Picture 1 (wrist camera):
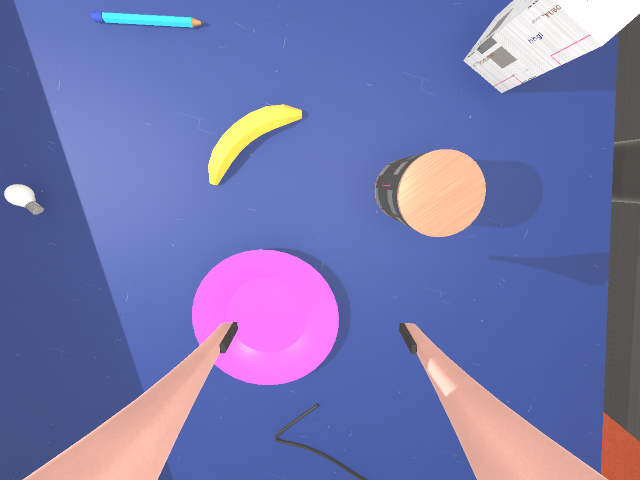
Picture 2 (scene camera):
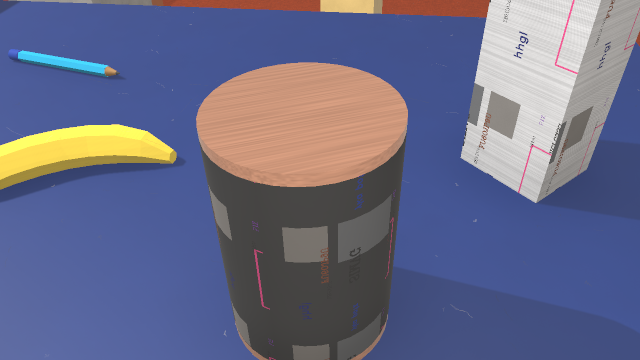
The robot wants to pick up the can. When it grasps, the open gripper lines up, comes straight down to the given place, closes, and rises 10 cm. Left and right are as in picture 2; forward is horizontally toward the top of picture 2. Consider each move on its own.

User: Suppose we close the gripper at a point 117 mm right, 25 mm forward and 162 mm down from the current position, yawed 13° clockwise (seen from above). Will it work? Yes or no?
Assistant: Yes

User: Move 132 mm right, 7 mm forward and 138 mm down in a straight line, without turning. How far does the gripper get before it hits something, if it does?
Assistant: About 172 mm

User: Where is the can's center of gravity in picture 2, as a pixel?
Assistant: (307, 222)

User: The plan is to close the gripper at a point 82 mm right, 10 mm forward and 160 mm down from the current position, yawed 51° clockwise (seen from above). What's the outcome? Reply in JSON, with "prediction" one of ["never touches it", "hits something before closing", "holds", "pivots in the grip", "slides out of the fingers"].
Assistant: {"prediction": "slides out of the fingers"}

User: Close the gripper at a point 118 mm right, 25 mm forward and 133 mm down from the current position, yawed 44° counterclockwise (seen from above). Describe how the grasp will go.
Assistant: It's held firmly, and lifts cleanly.

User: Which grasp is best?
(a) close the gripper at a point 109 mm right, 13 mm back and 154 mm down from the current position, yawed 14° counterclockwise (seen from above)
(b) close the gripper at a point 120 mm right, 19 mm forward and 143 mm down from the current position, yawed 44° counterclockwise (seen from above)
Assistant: (b)
